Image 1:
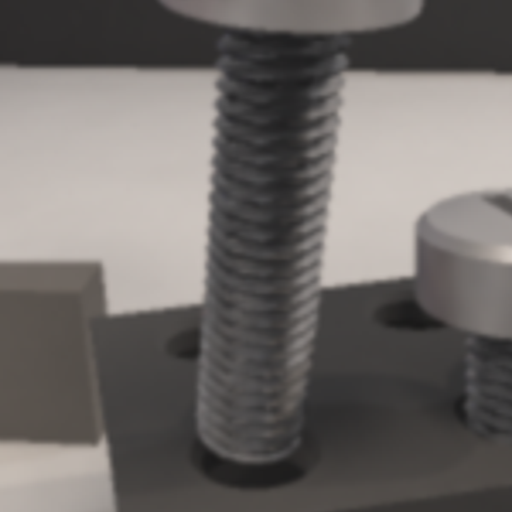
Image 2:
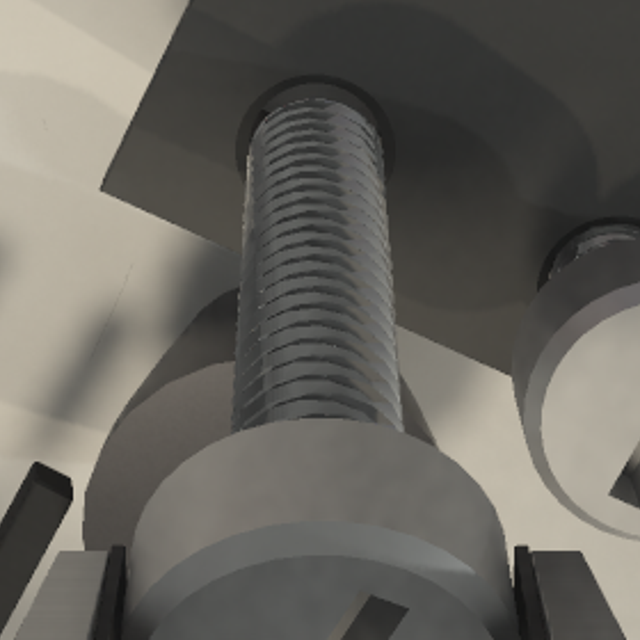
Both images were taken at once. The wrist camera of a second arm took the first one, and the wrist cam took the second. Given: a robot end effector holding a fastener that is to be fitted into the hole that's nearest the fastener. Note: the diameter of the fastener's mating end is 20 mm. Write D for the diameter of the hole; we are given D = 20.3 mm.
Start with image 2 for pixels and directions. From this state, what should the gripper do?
Swing the fastener's rear end 11 deg nearer to the camera, pivoting on its tip. Shift the fastener 1 mm further from the camera. Then guide it straight in.
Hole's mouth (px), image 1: [254, 451]
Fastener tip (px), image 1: [249, 429]
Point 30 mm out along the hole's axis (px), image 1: [244, 301]
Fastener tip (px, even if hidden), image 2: [315, 152]
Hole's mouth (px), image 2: [315, 151]
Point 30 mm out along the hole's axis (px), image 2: [314, 229]
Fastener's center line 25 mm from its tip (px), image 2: [316, 250]
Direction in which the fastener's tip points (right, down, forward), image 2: [-0.01, -0.41, 0.91]
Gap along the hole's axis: 4 mm
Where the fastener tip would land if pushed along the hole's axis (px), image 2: [315, 143]
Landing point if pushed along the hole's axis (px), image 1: [250, 448]
